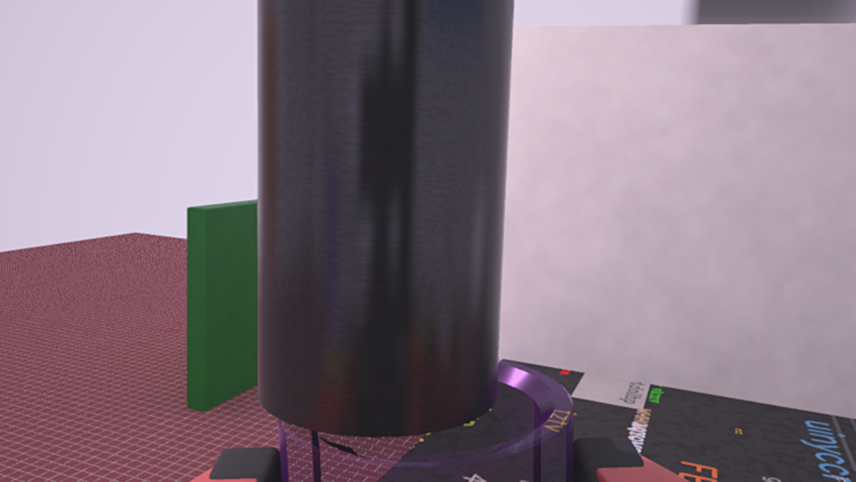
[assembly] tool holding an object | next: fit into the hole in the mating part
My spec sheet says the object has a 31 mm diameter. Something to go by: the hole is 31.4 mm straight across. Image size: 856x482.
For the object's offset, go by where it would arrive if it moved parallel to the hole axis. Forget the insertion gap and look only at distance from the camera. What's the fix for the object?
Move it away from the camera.
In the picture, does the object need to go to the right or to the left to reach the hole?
It needs to go to the right.
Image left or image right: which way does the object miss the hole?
Image left
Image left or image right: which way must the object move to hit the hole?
Image right
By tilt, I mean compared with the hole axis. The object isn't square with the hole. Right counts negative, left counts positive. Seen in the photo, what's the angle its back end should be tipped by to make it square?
3°
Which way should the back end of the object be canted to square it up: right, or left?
It should be canted left.
